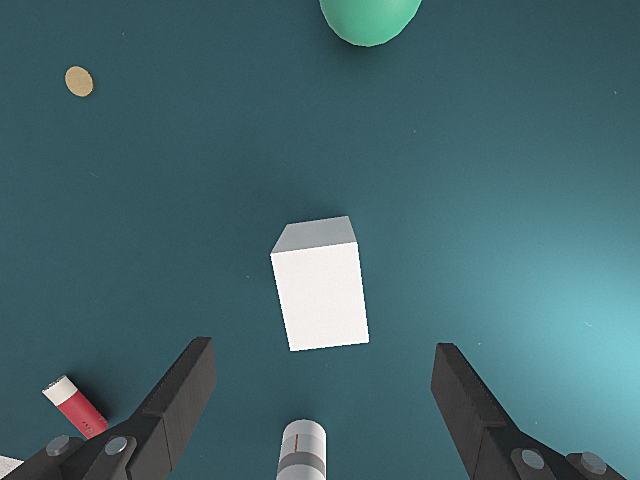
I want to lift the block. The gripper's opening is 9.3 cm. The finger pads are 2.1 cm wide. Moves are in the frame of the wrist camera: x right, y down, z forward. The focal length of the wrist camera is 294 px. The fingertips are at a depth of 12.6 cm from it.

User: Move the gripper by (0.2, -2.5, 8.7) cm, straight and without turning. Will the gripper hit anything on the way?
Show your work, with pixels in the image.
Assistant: Path of the gripper's tip: (323, 363) to (324, 278)
Height above the table: 12.2 cm to 3.1 cm
Nothing is in the way.
Answer: No.
